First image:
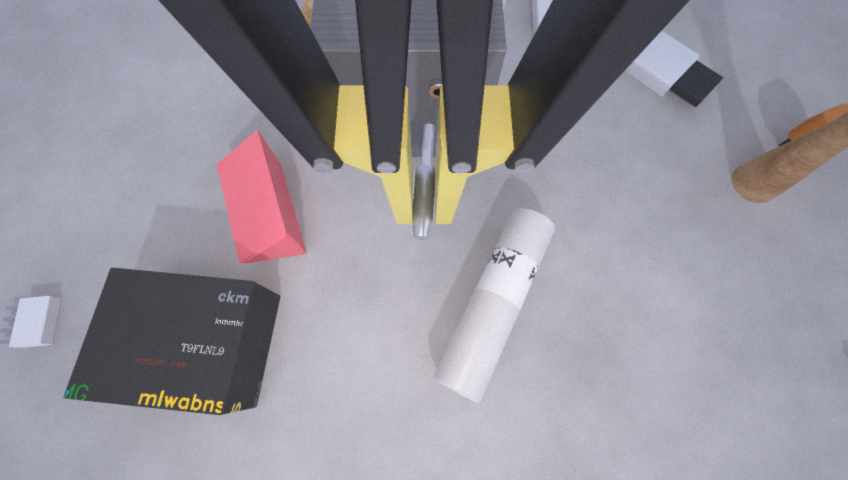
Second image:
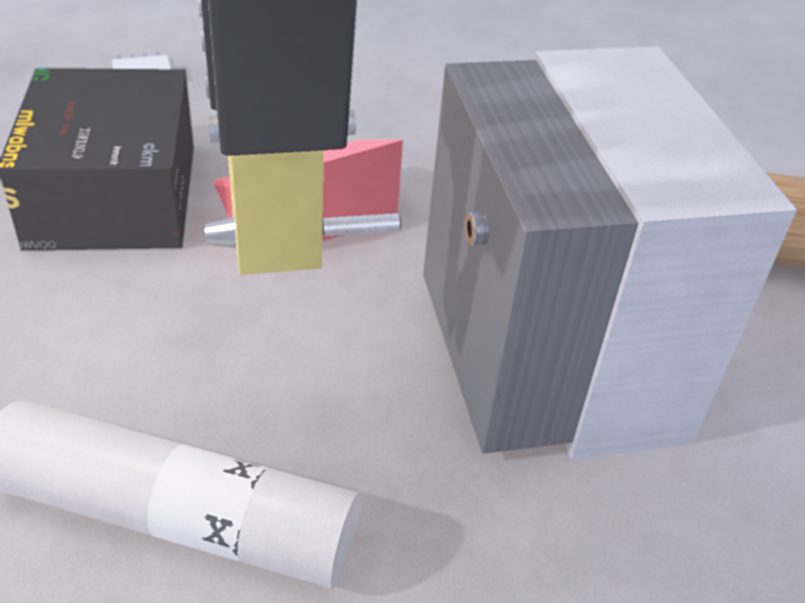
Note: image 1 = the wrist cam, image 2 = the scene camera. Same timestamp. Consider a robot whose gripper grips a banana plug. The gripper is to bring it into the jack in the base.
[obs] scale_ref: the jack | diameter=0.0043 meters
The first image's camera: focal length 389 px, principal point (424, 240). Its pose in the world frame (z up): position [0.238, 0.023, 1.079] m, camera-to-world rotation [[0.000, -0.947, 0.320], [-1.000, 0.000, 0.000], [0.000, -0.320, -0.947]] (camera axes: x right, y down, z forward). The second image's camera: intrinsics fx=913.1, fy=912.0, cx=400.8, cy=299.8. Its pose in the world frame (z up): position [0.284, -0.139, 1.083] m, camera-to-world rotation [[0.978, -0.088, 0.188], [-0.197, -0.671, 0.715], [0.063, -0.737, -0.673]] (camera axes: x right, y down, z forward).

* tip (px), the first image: (429, 125)
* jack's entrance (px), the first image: (438, 92)
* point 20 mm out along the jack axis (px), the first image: (439, 137)
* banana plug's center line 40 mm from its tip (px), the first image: (421, 228)
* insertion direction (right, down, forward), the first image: [0.00, -0.95, 0.32]
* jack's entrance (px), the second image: (469, 228)
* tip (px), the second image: (400, 222)
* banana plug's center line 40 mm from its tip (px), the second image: (222, 233)
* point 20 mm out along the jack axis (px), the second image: (383, 235)
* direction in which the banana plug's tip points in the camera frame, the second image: [0.99, -0.07, 0.11]
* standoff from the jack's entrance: 15 mm
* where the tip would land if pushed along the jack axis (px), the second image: (465, 217)
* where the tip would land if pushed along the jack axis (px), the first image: (429, 91)
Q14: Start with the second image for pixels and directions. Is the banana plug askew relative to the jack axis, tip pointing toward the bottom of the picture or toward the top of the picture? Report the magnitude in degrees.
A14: down, 0.4°
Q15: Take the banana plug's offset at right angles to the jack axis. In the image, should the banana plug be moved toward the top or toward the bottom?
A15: Bottom
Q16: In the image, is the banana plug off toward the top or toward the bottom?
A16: Top
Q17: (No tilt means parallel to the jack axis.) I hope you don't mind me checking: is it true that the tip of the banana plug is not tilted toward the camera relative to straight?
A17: No
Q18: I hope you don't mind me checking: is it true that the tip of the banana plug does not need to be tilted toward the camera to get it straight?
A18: Yes
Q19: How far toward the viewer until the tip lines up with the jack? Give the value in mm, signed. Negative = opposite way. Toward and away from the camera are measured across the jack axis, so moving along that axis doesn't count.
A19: 3
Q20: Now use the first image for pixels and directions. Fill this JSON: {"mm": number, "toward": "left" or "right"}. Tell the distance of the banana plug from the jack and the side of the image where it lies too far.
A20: {"mm": 4, "toward": "left"}
